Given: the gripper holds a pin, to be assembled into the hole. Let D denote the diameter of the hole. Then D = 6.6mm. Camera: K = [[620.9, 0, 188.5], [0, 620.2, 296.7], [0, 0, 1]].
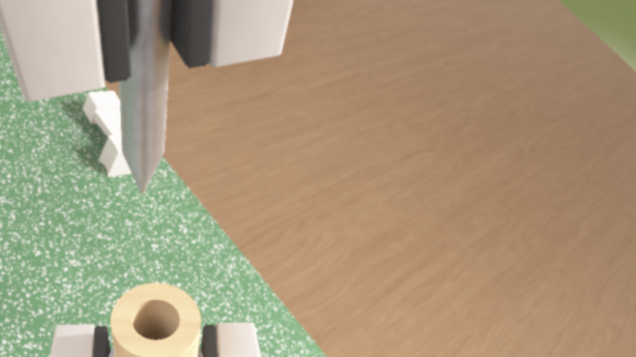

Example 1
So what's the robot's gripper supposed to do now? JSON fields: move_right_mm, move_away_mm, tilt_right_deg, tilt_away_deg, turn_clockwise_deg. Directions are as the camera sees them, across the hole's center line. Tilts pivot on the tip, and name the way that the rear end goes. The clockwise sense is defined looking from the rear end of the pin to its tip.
{"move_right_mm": 1.4, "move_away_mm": -0.2, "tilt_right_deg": -1, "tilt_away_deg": 4, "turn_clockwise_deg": 0}
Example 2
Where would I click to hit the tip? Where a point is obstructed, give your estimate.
[142, 190]
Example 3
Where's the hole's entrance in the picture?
[155, 319]
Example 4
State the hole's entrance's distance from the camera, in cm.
8.5 cm
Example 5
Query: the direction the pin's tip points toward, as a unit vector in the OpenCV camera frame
[-0.07, 0.51, 0.86]
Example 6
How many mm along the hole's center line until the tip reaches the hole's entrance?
24.6 mm
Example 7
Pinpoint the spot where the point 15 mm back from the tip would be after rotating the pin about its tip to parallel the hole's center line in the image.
[138, 64]
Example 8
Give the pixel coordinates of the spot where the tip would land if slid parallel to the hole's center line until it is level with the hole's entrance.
[145, 318]
